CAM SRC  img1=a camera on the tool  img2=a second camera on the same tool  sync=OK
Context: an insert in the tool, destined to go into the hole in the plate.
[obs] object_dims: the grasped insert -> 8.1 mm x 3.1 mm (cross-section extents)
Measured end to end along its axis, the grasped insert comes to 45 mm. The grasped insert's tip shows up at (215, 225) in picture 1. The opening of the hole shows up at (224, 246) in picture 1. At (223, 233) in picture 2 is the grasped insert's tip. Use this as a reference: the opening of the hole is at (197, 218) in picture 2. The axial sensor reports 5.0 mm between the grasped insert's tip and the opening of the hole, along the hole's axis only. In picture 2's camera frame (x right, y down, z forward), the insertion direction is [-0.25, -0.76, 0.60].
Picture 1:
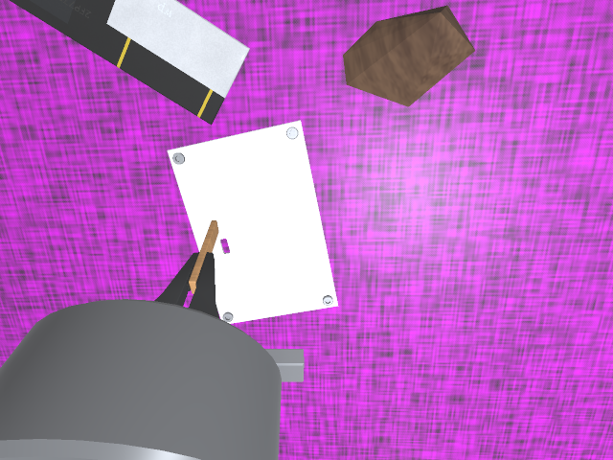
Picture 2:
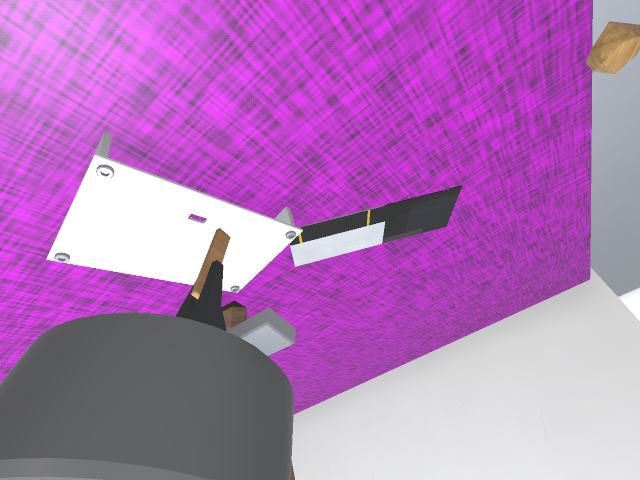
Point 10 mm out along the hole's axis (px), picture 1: (220, 252)
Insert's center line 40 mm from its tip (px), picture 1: (196, 279)
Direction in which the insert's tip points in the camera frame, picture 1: [0.00, -0.60, 0.80]
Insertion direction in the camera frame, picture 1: [0.05, -0.28, 0.96]
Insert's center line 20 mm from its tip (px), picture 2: (214, 258)
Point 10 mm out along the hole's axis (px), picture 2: (198, 233)
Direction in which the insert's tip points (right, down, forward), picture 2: [0.00, -0.60, 0.80]
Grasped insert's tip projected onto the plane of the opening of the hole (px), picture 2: (222, 226)
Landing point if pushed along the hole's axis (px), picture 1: (218, 223)

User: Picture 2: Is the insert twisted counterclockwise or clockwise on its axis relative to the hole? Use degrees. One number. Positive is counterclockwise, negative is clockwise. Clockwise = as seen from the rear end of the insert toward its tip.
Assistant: -13

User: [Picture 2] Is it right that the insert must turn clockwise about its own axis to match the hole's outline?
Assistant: No

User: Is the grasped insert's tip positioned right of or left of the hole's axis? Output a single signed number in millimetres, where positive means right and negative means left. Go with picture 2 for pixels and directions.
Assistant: 12.1

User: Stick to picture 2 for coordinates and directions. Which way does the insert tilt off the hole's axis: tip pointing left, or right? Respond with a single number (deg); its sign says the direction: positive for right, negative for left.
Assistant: 16

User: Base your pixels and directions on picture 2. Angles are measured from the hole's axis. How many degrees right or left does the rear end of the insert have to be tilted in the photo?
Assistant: 16° right.

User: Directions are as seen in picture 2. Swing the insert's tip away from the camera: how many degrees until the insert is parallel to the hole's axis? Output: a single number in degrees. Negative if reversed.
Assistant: -13

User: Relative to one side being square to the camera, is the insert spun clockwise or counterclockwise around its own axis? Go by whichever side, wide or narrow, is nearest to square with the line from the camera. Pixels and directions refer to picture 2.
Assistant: Clockwise

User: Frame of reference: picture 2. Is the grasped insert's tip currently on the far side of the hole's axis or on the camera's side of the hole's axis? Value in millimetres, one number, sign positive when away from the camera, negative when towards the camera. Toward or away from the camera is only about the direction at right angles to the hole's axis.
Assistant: 7.3

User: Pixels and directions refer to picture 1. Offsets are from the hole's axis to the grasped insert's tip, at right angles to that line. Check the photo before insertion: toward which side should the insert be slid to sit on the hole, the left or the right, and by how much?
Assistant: The right, 3.1 mm

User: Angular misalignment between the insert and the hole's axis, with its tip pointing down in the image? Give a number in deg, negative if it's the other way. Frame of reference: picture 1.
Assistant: -21

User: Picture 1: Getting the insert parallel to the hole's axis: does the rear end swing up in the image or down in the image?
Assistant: Up
